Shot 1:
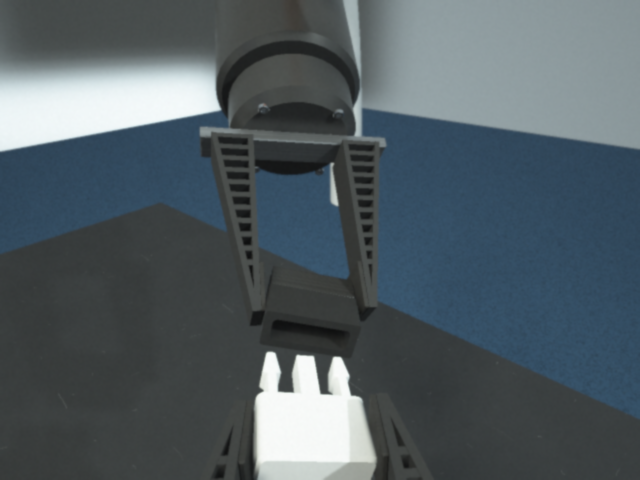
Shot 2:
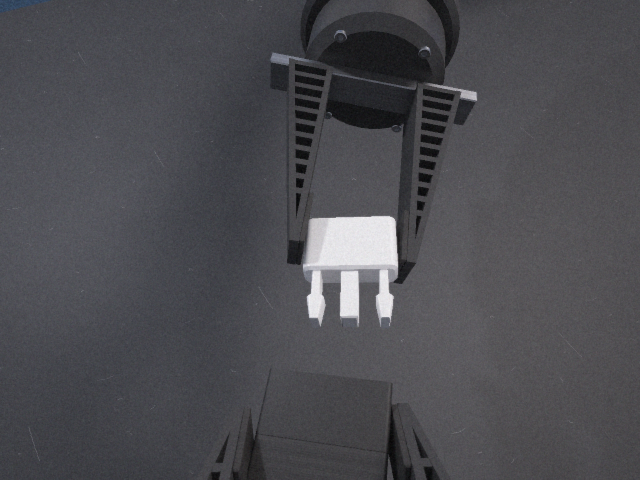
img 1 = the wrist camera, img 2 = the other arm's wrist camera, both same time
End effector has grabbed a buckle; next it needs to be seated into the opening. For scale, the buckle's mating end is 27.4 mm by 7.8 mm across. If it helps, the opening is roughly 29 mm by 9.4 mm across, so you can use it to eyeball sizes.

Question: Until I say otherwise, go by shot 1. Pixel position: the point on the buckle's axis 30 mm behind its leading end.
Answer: (313, 444)

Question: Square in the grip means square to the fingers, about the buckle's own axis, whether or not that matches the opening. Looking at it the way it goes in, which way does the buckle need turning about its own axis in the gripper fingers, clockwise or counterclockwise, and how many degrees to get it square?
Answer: 13° counterclockwise

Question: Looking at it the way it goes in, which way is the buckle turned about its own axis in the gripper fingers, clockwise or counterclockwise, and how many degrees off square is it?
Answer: 13° clockwise

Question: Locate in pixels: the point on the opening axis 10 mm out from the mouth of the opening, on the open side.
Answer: (310, 354)

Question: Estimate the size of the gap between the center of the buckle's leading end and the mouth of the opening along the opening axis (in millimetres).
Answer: 18.6 mm

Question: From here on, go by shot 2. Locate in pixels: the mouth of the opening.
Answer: (332, 383)

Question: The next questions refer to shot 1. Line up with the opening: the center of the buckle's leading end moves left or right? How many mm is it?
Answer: right, 2.6 mm

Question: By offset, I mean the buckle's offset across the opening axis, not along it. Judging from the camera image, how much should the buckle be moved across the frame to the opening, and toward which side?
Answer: 2.6 mm toward the right

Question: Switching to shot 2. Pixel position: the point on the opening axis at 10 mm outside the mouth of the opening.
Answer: (336, 351)

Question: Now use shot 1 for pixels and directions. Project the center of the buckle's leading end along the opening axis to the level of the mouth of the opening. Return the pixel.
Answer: (302, 327)

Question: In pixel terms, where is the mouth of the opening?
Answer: (310, 335)

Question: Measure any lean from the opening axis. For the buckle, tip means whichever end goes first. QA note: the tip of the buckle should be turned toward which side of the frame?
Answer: Right

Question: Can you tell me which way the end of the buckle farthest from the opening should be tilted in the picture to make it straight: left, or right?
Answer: Left

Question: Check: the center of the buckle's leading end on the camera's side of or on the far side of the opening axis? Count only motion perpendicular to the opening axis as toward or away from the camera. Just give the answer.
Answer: camera's side

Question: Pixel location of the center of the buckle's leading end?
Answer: (302, 364)

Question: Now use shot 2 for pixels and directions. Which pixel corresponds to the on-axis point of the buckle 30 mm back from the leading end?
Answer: (350, 243)

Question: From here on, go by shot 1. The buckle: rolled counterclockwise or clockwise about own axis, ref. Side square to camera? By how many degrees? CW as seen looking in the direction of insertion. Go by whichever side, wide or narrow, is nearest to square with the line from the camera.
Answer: clockwise, 17°

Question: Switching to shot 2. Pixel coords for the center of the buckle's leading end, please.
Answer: (349, 322)

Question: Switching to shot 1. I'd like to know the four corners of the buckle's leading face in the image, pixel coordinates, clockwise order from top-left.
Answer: (266, 352), (341, 357), (336, 375), (263, 370)

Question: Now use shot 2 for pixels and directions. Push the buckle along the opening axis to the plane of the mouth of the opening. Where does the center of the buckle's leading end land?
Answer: (342, 382)

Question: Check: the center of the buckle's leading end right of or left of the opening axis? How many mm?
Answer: right, 2.9 mm
